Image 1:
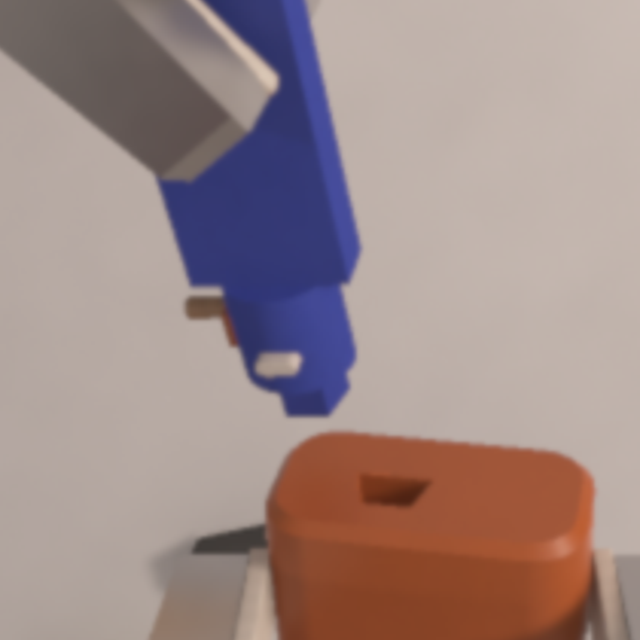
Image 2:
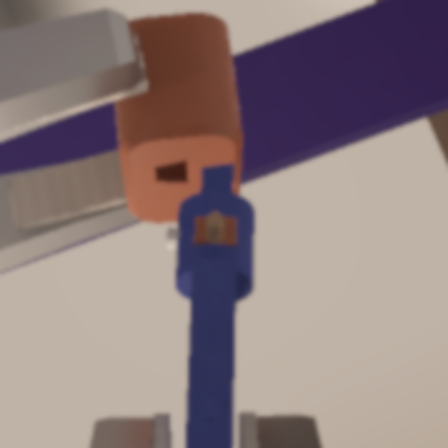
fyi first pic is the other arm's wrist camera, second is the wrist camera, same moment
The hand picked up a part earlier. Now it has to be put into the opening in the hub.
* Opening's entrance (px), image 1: (390, 490)
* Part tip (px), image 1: (312, 403)
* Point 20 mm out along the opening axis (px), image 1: (381, 280)
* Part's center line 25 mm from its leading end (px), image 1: (245, 153)
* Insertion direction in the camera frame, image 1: [0.02, 0.84, 0.54]
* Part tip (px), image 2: (217, 175)
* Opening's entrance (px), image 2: (172, 173)
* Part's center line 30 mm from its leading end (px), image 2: (210, 423)
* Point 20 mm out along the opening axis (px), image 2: (188, 328)
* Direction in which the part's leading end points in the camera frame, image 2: [0.03, -0.87, 0.48]
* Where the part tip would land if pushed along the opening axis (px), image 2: (213, 141)
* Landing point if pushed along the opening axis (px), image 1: (316, 446)
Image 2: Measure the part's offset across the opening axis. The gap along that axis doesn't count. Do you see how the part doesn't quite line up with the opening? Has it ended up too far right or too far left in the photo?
It's ended up too far right.
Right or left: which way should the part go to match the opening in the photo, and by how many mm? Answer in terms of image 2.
Left, 5.3 mm
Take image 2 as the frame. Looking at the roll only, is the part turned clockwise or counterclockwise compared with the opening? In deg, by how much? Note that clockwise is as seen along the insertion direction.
0 degrees
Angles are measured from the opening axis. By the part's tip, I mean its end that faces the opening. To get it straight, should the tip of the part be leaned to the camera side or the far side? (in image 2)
Lean it 7° to the camera side.
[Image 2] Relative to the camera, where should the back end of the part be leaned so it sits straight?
Away from the camera
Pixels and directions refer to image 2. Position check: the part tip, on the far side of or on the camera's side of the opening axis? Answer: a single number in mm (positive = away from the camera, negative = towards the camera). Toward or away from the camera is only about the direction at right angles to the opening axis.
-7.5
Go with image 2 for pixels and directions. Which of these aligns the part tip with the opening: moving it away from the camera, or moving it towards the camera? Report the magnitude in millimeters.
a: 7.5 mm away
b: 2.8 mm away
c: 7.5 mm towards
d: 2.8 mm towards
a
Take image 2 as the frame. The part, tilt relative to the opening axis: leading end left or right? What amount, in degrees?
Right, 7 degrees
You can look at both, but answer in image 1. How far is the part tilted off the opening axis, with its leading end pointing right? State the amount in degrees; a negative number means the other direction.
8
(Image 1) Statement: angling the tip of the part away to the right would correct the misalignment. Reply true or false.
false
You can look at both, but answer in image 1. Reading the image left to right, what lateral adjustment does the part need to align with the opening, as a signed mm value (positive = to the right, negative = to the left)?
+6.1 mm
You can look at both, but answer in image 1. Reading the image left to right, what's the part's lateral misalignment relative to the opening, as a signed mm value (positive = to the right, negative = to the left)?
-6.1 mm
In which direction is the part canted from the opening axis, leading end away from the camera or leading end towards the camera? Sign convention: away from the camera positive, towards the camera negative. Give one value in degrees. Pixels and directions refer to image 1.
6
